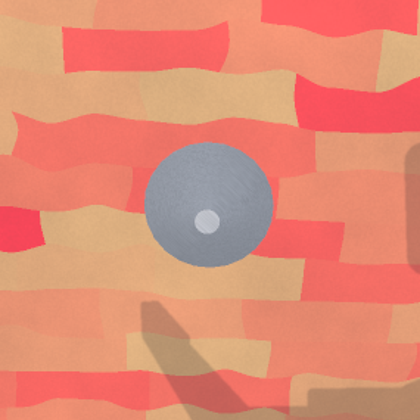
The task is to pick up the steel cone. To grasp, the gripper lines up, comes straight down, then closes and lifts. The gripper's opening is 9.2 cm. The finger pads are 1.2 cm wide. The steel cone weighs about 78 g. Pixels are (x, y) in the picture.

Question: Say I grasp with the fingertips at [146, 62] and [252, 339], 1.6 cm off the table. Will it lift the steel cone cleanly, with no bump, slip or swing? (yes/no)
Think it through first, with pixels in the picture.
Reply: Way in: clear.
The fingers overlap it by 0.3 cm from their tips.
They meet a corner or a slope.
That's too steep for friction to hold.
Answer: no
